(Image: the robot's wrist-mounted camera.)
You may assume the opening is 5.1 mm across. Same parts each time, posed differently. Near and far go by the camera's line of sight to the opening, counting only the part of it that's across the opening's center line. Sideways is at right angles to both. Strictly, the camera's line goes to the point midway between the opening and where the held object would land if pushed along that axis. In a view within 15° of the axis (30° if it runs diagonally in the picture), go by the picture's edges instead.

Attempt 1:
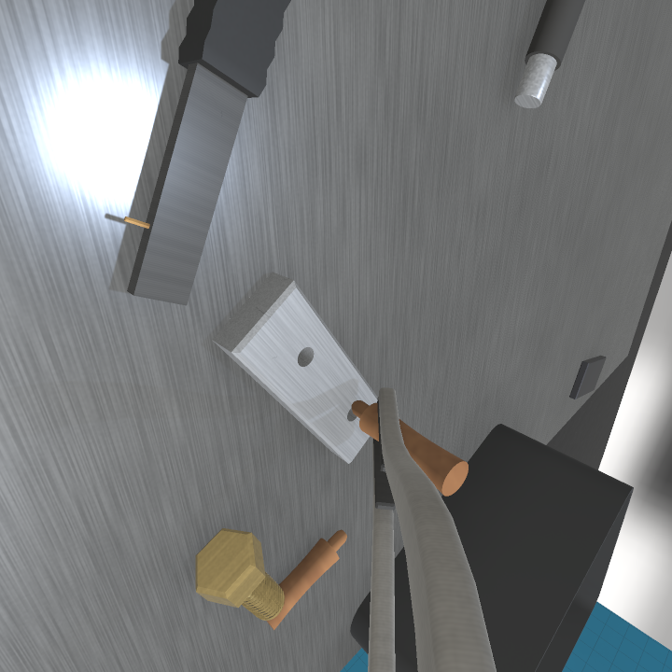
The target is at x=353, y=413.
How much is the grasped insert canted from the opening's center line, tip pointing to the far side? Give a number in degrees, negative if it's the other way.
+5
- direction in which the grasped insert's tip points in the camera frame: [-0.60, -0.35, 0.72]

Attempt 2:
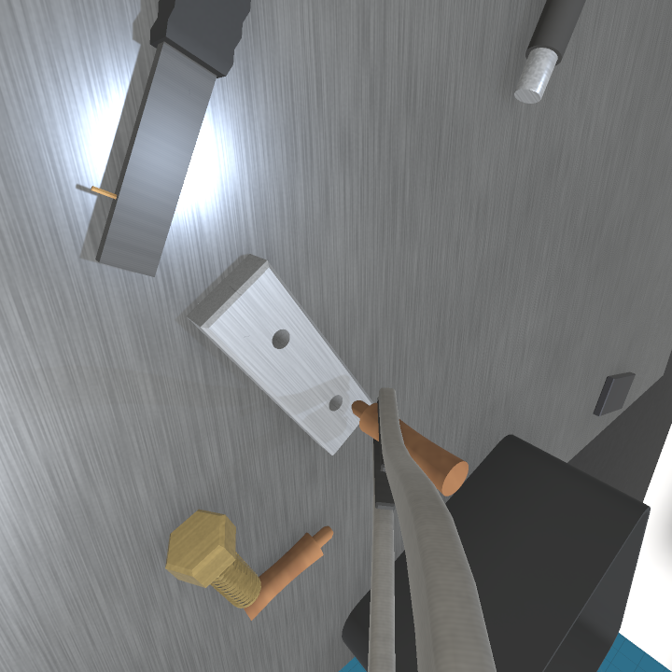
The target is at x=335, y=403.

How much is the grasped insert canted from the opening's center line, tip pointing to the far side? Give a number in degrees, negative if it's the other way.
0
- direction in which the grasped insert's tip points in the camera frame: [-0.60, -0.35, 0.72]

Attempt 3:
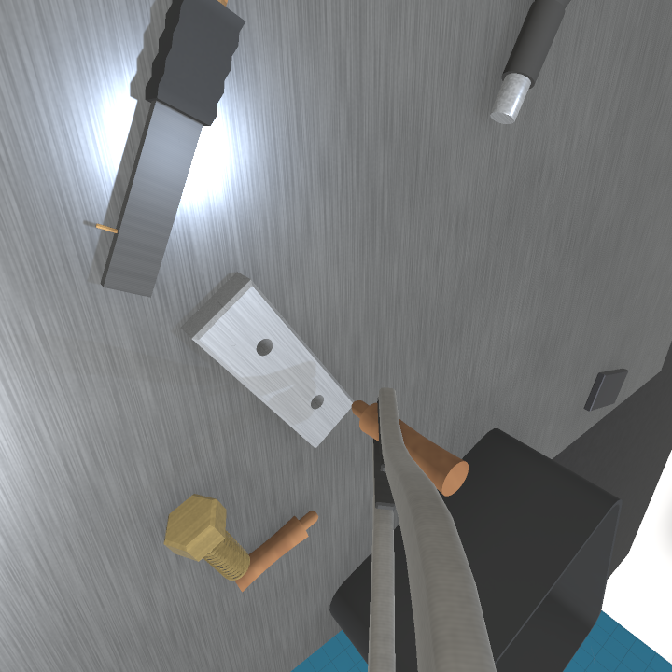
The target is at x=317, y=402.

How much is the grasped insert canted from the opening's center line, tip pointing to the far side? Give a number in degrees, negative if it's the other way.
0
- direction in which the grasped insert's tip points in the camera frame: [-0.60, -0.35, 0.72]

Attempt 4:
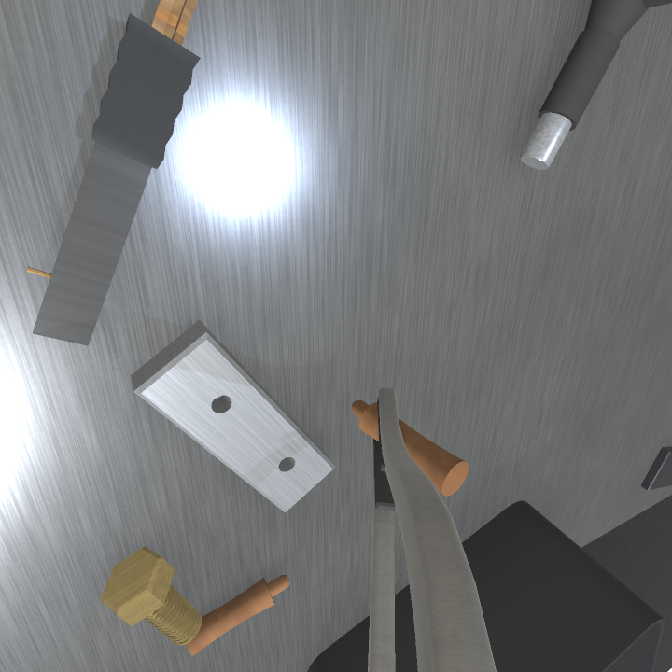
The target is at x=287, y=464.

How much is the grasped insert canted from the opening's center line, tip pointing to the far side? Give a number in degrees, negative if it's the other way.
-5
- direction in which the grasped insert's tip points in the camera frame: [-0.60, -0.35, 0.72]

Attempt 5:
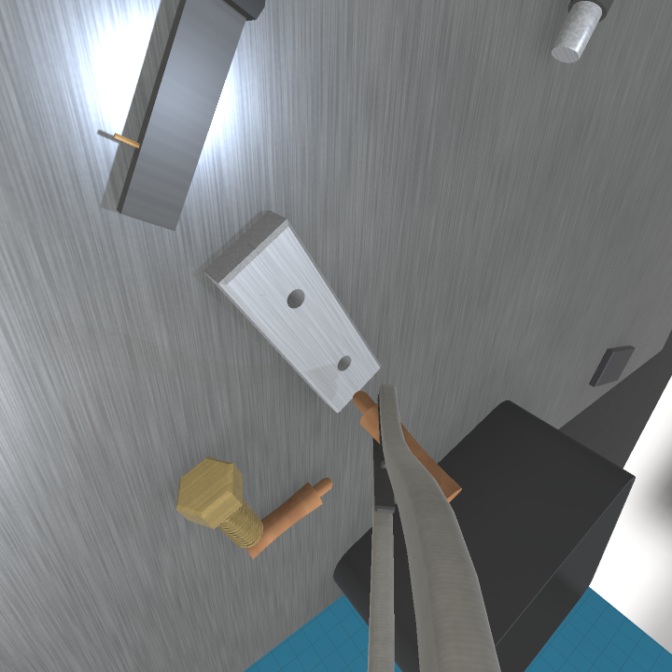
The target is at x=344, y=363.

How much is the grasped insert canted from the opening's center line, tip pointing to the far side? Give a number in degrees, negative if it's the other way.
-13
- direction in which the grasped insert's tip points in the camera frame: [-0.58, -0.64, 0.50]

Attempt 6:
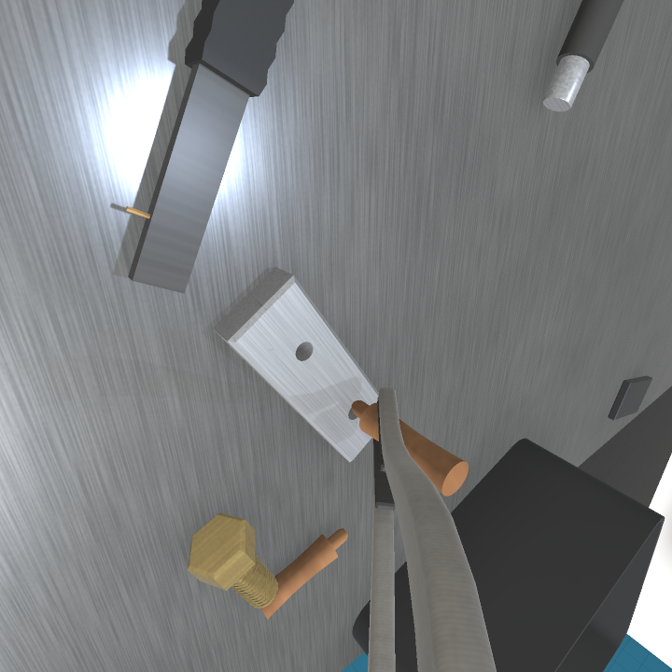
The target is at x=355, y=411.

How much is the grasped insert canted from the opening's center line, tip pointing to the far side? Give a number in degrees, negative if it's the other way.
0
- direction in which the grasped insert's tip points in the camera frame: [-0.60, -0.35, 0.72]

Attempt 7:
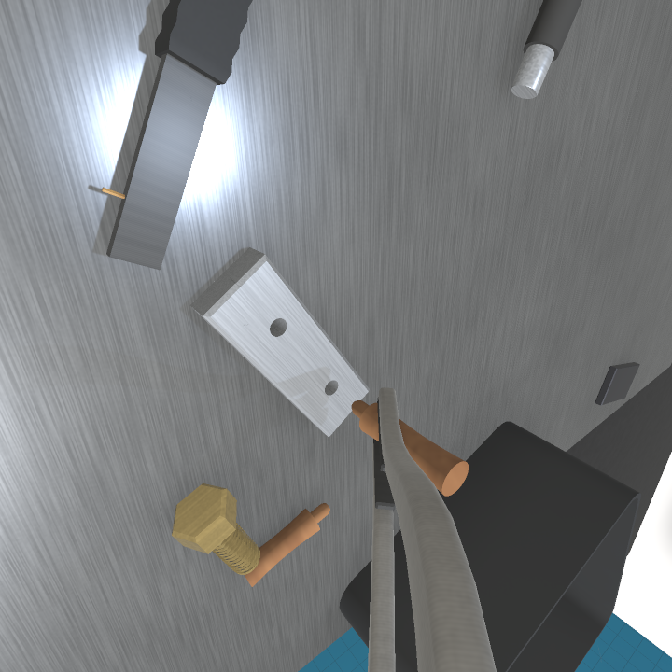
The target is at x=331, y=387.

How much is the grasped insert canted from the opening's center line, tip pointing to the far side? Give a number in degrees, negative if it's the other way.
0
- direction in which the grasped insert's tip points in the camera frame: [-0.60, -0.35, 0.72]

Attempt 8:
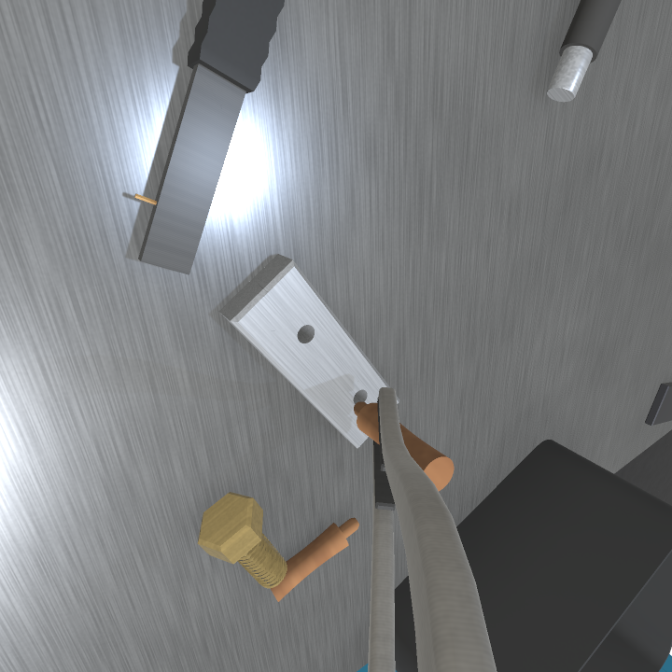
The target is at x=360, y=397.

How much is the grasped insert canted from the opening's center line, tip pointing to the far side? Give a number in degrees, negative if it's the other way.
+7
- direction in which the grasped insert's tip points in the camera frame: [-0.44, -0.28, 0.86]
